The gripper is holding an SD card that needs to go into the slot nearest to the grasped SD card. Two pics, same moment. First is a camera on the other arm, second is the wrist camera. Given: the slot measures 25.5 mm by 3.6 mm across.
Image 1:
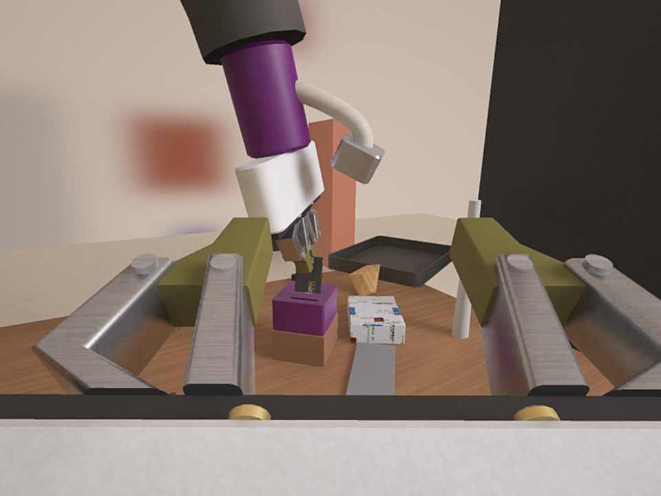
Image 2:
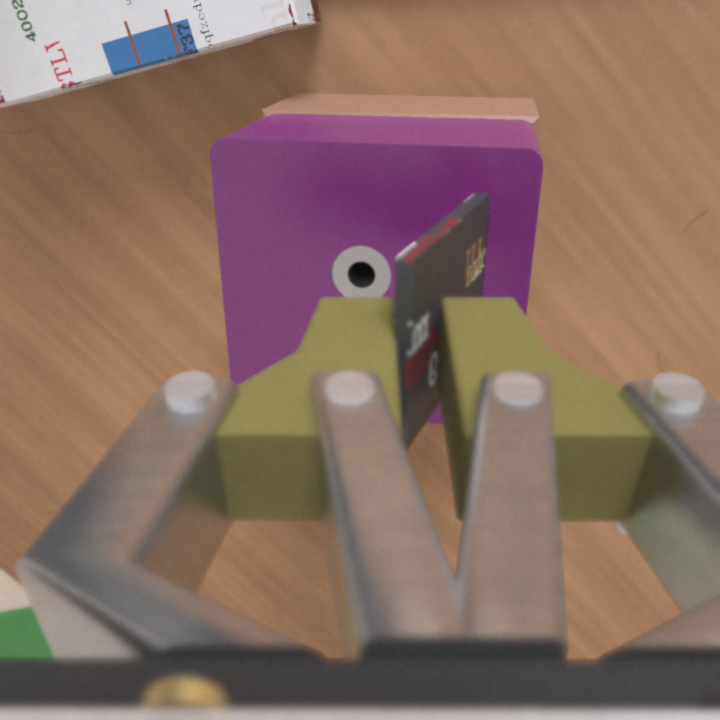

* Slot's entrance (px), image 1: (303, 299)
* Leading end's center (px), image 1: (307, 292)
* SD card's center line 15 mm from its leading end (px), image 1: (308, 275)
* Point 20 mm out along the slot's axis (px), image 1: (303, 277)
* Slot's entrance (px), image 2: (471, 281)
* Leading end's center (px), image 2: (476, 272)
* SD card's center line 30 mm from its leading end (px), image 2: (407, 353)
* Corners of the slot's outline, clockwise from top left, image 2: (466, 202), (489, 203), (477, 353), (455, 351)
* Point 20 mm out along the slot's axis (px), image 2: (466, 331)
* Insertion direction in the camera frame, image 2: [0.17, -0.44, 0.88]
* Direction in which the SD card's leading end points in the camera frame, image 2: [0.40, -0.41, 0.82]
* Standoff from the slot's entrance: 7.2 mm
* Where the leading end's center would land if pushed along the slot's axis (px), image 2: (478, 257)
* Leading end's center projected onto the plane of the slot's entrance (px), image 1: (307, 299)
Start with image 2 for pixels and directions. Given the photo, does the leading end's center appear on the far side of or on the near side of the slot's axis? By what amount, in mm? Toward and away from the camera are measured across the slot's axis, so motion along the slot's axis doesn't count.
Near side, 4.0 mm
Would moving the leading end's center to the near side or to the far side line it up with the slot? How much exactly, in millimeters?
Far side, 4.0 mm
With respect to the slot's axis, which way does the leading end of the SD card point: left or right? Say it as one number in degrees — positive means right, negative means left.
14
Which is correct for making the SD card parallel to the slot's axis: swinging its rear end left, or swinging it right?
Right
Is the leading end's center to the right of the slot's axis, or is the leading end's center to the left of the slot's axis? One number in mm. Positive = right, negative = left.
0.6
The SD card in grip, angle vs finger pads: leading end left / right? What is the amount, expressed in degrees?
Right, 24 degrees
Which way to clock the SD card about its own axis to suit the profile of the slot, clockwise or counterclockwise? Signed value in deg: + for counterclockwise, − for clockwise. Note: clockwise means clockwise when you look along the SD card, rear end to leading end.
0
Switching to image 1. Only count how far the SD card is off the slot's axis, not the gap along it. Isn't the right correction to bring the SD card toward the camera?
No
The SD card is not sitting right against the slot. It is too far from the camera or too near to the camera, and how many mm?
Too near to the camera, by 1.9 mm.
